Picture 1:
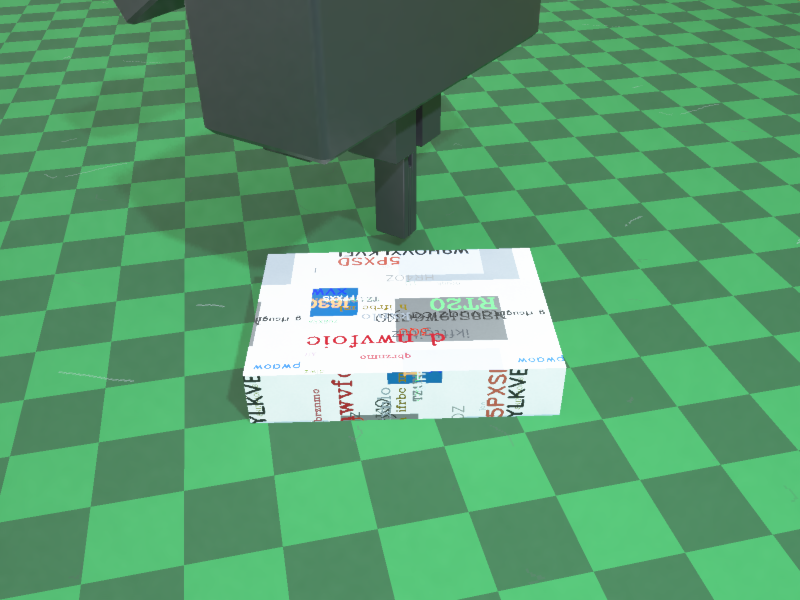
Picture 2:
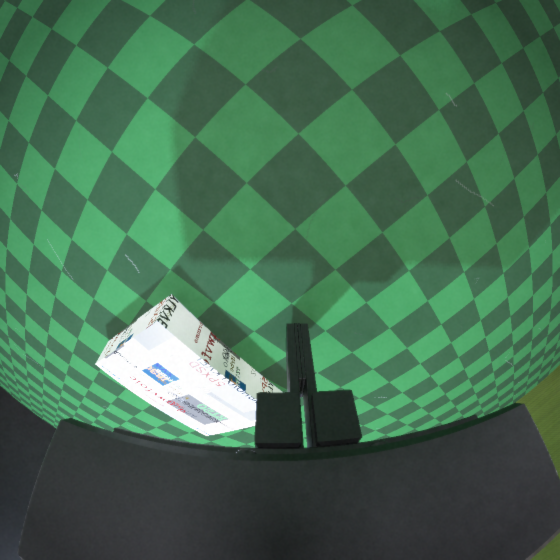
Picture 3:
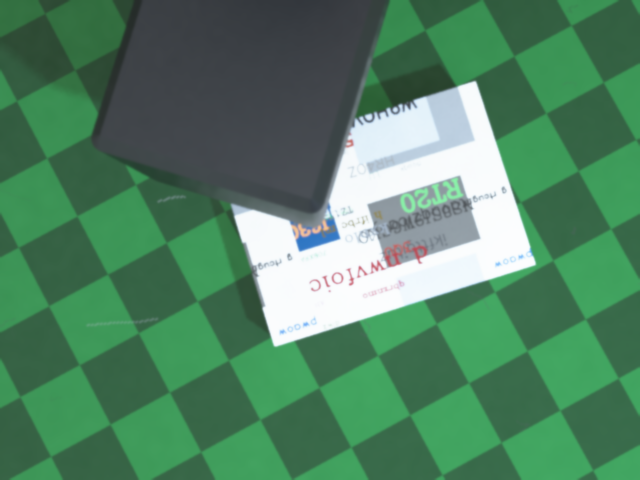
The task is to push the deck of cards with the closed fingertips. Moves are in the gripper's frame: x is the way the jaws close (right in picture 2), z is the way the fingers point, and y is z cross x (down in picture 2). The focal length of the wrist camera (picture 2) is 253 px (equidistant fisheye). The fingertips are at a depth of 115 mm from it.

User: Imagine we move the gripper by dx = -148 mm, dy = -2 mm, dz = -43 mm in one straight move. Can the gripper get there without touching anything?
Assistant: No
